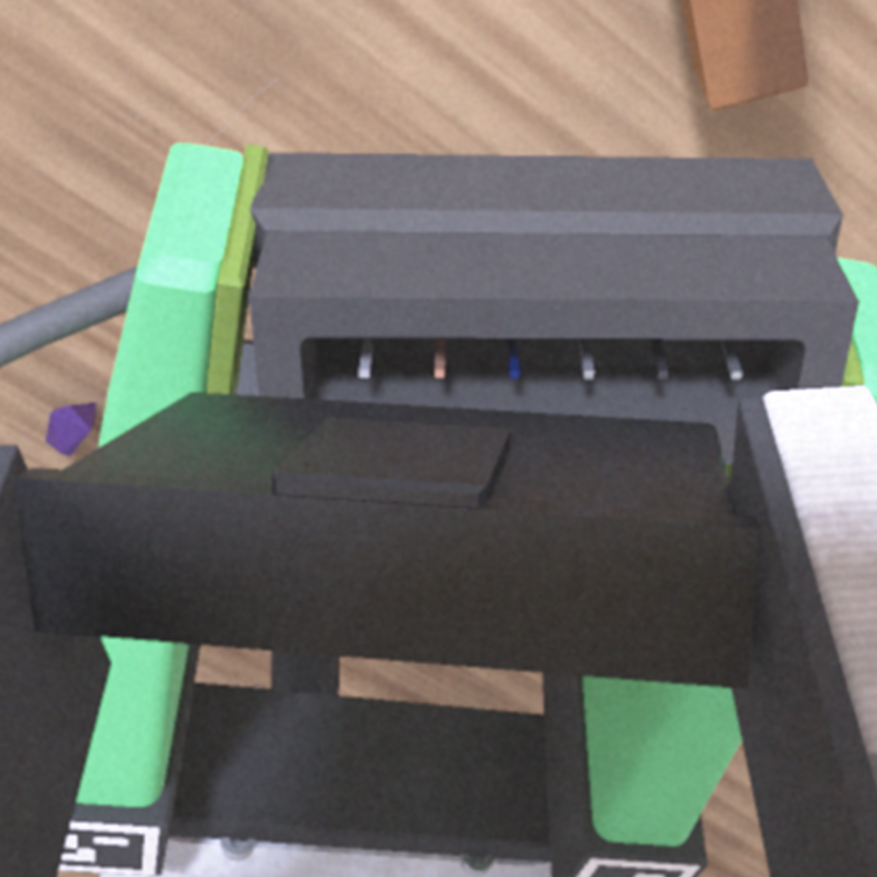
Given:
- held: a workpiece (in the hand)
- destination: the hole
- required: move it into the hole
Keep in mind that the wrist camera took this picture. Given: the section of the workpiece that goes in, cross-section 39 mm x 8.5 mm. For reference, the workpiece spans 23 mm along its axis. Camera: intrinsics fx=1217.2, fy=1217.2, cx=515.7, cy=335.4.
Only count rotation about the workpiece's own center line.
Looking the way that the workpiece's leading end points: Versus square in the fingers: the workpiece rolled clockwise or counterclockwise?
Clockwise

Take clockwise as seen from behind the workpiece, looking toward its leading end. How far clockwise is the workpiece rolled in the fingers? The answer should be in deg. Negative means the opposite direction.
6
